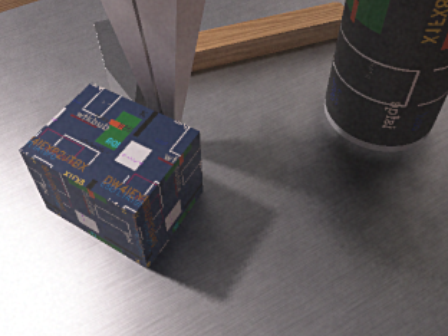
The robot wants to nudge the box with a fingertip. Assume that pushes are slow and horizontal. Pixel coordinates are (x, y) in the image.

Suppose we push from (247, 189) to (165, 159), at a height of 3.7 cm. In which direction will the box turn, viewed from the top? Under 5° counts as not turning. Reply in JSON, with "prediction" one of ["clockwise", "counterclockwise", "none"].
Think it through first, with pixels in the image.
In the image, it goes mostly left.
The center of mass is at (118, 172). Projected to the push's height, it's at (115, 159).
The push's line passes above the center of mass.
Pushing left, above the center of mass, turns it counterclockwise.
Answer: {"prediction": "counterclockwise"}
